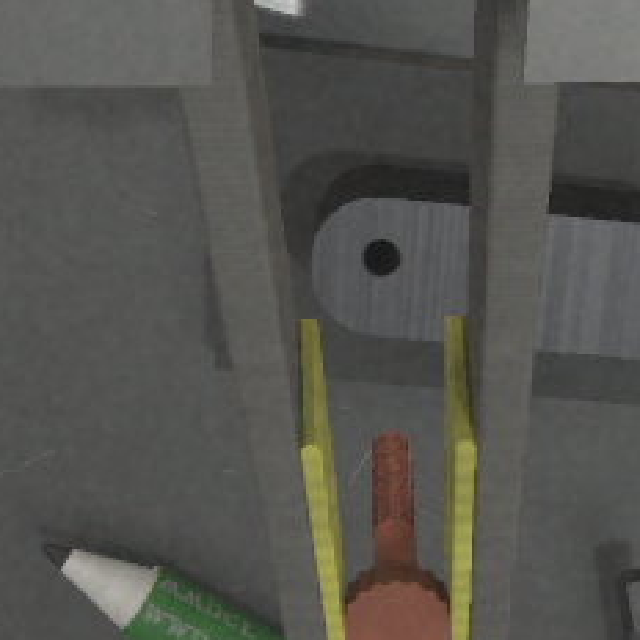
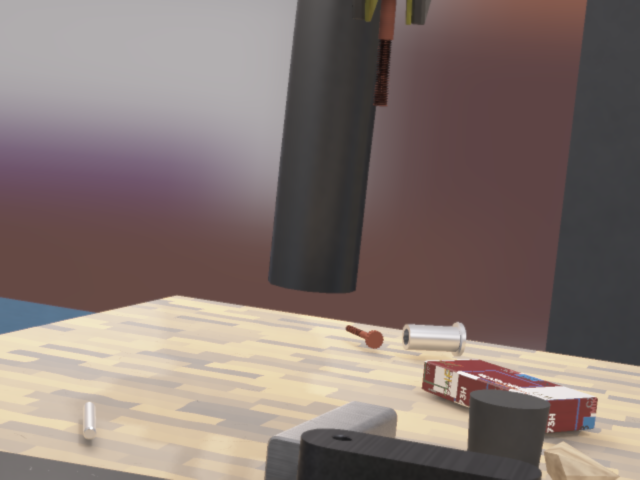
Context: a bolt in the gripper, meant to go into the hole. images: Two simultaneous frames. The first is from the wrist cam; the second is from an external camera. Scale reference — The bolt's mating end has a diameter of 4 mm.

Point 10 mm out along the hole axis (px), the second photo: [346, 400]
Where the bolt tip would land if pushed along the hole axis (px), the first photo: [381, 223]
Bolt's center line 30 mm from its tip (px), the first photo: [396, 613]
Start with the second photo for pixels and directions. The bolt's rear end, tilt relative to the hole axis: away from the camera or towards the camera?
Towards
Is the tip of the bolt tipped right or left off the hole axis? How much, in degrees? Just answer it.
Right, 1 deg
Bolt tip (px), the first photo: [391, 447]
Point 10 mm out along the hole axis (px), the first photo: [382, 277]
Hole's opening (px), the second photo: [342, 438]
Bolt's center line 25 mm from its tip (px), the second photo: [388, 8]
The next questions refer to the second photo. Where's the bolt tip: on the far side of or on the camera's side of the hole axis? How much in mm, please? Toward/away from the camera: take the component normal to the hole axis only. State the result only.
Far side, 5 mm
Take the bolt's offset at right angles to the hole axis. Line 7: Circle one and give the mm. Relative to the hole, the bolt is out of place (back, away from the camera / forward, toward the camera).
Back, away from the camera, 5 mm
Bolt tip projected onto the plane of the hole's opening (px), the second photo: [346, 433]
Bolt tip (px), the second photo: [380, 105]
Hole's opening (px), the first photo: [381, 258]
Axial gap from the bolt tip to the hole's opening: 88 mm
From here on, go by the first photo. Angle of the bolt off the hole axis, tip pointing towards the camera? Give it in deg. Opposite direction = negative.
6
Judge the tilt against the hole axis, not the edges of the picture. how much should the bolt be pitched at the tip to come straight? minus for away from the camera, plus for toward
-6°
